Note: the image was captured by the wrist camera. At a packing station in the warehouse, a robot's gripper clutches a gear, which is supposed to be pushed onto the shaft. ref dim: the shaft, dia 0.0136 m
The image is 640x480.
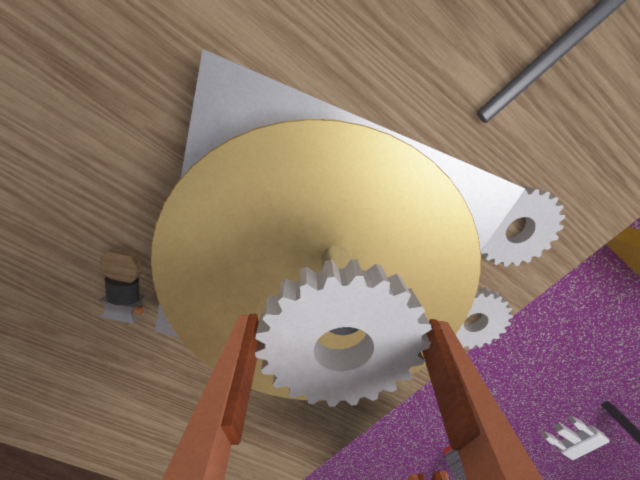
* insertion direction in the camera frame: [0.00, -0.41, 0.91]

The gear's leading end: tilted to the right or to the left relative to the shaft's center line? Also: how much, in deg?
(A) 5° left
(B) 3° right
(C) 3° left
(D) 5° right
C

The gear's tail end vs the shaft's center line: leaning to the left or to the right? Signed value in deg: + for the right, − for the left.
+3
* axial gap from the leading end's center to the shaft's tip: 2.6 mm
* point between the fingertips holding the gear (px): (342, 327)
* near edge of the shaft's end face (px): (341, 301)
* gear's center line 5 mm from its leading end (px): (342, 341)
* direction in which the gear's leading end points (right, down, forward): [-0.05, -0.43, 0.90]
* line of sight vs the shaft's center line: 41°
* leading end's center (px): (340, 328)

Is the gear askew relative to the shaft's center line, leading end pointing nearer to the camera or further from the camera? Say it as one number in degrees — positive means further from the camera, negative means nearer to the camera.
-1

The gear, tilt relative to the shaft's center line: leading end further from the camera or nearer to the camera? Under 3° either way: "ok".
ok
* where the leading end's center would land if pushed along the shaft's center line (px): (340, 323)

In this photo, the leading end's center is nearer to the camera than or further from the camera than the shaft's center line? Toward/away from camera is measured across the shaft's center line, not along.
further

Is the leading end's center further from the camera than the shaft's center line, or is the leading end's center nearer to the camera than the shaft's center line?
further

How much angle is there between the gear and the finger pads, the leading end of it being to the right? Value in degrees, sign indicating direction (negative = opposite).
-3
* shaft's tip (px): (343, 318)
